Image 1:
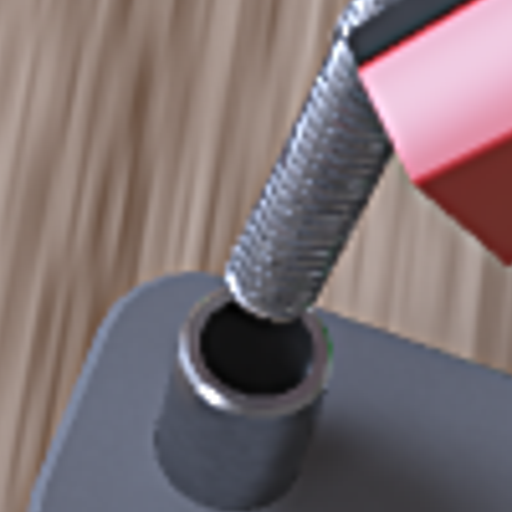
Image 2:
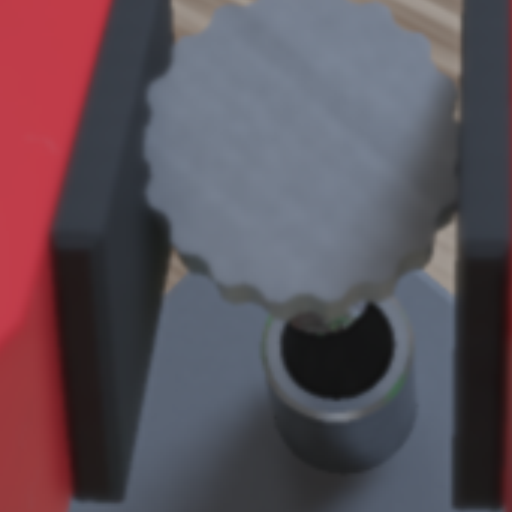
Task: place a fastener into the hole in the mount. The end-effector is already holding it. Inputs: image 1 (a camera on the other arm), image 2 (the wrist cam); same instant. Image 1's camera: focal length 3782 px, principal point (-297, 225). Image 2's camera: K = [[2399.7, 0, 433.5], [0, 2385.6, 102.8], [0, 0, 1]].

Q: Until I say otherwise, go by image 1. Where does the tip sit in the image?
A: (271, 283)
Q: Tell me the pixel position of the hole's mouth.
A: (257, 347)
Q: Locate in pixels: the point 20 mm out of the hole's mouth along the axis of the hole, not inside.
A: (305, 175)
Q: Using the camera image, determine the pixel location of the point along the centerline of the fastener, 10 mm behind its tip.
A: (320, 184)
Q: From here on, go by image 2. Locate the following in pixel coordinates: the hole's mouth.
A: (337, 344)
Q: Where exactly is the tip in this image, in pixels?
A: (321, 286)
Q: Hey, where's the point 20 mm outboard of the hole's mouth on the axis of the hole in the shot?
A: (322, 234)
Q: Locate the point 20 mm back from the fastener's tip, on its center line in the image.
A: (313, 224)
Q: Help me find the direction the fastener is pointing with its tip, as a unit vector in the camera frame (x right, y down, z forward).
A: [-0.03, 0.24, 0.97]
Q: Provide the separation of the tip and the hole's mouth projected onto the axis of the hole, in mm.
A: 9
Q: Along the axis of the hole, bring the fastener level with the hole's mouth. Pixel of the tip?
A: (327, 333)
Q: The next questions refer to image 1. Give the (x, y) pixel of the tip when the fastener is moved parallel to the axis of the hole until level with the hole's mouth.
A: (250, 358)
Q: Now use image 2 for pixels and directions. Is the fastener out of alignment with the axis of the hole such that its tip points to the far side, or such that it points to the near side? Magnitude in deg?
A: 10.2° to the far side
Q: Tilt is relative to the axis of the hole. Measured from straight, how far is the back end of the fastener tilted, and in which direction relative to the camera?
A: 10.2°, toward the camera
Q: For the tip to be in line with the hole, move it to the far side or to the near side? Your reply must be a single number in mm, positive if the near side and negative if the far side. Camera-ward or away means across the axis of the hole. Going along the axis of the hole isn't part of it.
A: +1
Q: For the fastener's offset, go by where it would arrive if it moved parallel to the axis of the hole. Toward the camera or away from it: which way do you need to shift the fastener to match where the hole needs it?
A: Toward
